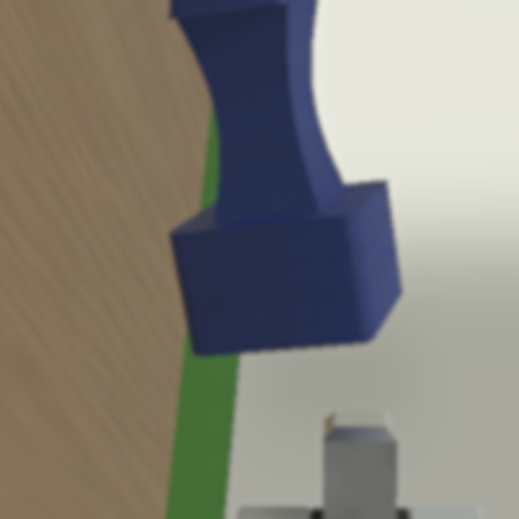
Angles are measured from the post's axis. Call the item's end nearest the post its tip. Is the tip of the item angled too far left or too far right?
Too far right
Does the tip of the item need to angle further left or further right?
Further left
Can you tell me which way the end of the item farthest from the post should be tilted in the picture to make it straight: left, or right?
Right
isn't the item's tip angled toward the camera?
no
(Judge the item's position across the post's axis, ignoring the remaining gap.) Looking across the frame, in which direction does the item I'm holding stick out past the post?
To the left.
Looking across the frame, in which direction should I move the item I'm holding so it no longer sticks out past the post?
To the right.
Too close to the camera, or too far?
Too close.
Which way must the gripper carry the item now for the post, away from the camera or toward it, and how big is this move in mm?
Away from the camera, 8 mm.
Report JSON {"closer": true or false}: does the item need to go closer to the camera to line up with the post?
{"closer": false}
